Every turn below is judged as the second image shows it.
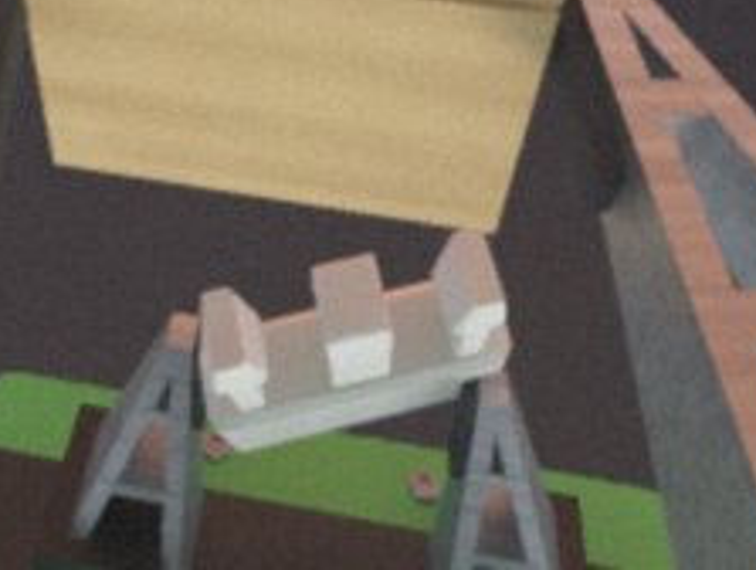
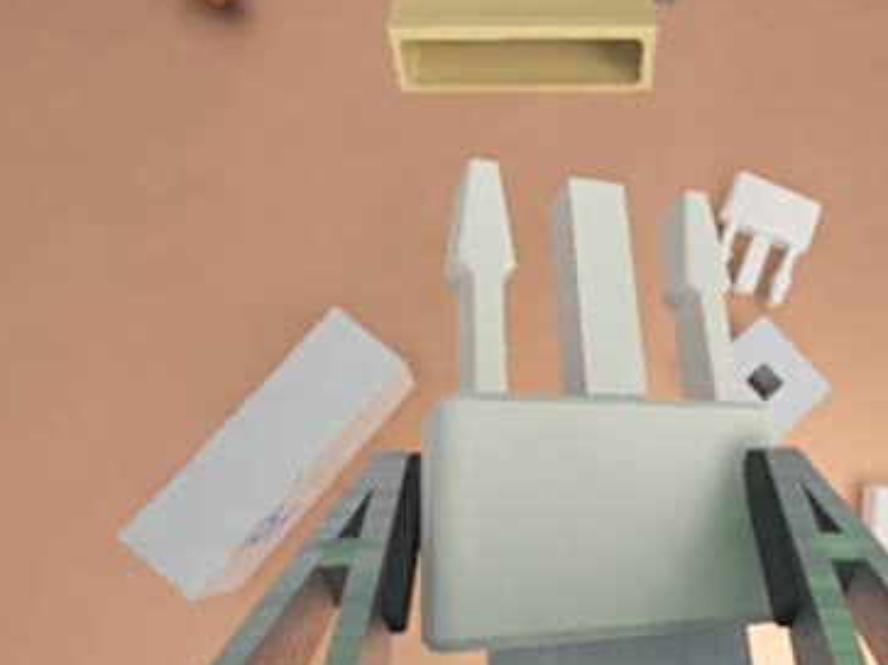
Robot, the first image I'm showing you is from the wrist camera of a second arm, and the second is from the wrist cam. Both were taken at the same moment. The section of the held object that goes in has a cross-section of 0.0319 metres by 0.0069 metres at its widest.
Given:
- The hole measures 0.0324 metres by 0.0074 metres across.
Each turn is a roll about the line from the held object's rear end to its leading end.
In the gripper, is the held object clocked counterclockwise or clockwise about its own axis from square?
clockwise
